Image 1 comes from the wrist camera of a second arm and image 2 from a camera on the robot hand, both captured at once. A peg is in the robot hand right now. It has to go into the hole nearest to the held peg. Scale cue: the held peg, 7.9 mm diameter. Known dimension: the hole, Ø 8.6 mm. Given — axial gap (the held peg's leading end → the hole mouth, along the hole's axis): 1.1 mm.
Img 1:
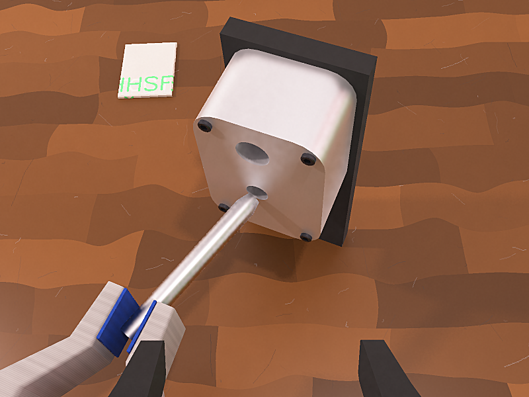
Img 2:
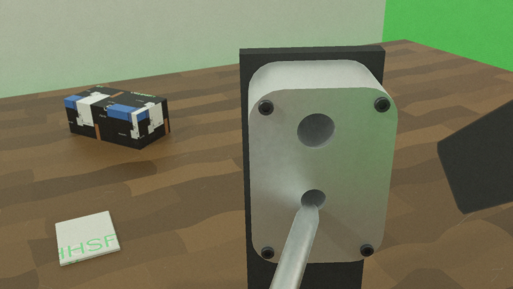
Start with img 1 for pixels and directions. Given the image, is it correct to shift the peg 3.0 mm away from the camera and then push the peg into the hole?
No. That move goes the wrong way. Tilt the peg's rear end 16 deg right and 13 deg toward the camera, pivoting on its tip. Shift the peg 3.0 mm toward the camera. Then push it straight in.
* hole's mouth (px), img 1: (257, 192)
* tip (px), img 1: (253, 198)
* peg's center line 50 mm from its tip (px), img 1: (159, 301)
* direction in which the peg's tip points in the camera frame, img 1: [0.65, -0.72, 0.21]
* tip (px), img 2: (310, 209)
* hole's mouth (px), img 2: (313, 200)
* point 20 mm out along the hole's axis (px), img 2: (322, 236)
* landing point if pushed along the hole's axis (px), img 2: (309, 207)
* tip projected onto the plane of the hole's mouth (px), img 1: (254, 195)
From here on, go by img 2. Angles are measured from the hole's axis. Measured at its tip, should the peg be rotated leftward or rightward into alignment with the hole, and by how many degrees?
Leftward, 20°
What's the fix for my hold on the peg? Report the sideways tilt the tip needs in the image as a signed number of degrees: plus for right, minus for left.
-20°
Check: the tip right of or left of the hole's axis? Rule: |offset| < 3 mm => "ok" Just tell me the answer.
ok
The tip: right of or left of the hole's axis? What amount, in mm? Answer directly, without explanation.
left, 1.7 mm
